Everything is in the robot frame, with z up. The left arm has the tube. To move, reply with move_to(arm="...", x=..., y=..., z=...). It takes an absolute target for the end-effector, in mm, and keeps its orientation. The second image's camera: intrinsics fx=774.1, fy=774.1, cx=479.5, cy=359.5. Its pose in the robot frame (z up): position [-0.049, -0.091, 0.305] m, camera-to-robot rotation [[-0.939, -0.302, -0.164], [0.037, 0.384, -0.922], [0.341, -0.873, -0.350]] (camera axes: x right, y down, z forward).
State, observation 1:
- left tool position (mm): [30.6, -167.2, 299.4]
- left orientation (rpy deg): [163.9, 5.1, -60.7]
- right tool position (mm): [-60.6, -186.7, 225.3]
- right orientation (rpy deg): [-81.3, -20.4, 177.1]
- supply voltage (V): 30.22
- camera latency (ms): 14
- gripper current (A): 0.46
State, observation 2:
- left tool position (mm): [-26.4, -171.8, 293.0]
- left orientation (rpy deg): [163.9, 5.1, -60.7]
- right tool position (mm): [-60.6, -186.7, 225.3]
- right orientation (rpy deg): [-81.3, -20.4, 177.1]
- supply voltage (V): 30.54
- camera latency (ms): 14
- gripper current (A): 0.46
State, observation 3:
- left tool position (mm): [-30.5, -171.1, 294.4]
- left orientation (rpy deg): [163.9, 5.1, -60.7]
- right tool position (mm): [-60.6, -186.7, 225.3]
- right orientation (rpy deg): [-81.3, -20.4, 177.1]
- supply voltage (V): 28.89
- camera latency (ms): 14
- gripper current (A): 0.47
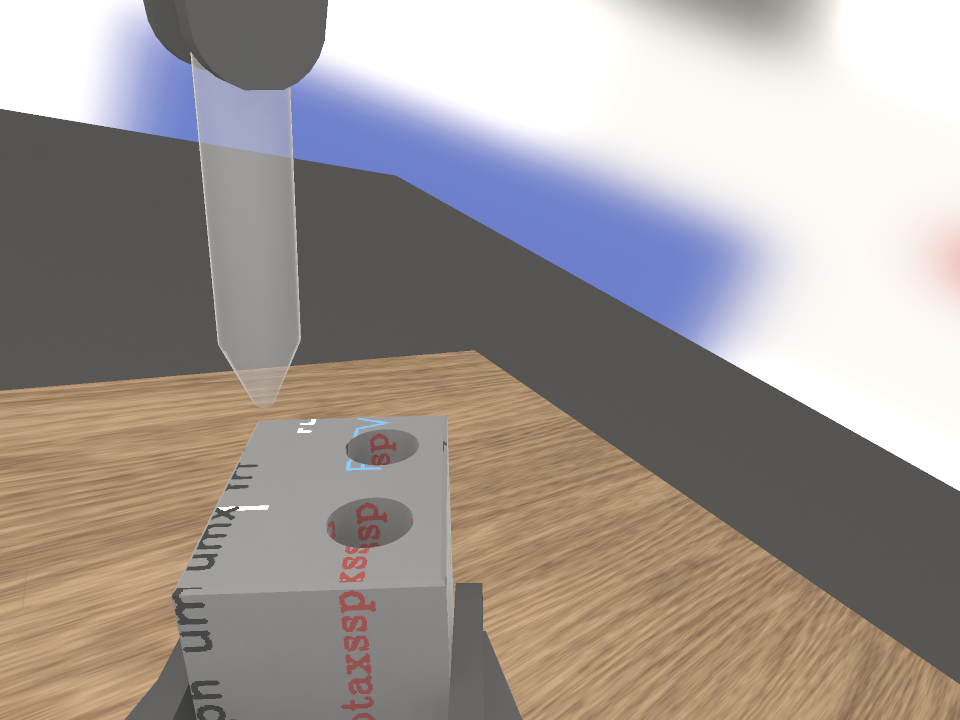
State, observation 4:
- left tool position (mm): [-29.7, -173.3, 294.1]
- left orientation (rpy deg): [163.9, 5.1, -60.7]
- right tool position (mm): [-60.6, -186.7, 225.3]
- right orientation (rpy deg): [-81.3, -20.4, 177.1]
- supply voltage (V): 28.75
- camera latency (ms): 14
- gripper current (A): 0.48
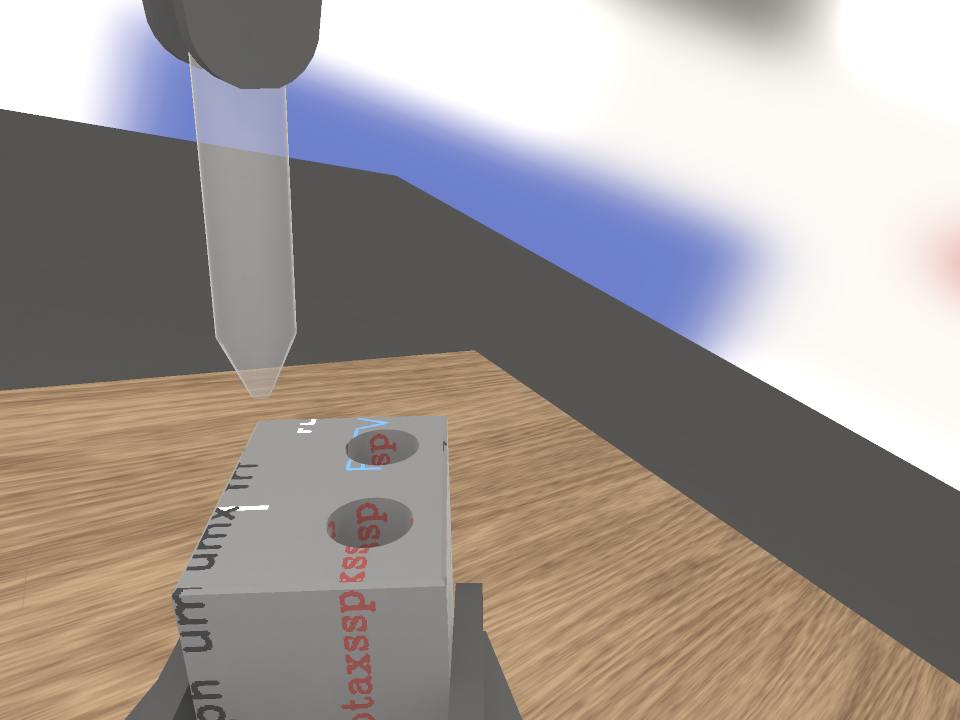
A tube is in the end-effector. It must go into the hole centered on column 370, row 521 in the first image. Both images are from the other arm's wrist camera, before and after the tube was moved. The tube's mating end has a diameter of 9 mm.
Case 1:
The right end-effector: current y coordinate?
-186.7 mm
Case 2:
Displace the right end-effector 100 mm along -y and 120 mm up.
move_to(arm="right", x=-60.6, y=-286.7, z=345.3)
